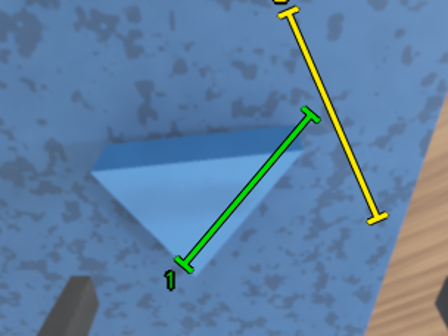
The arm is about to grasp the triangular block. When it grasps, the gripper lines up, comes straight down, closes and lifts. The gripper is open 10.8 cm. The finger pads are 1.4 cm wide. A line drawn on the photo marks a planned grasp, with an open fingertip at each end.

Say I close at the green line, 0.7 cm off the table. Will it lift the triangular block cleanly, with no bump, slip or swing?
Yes.
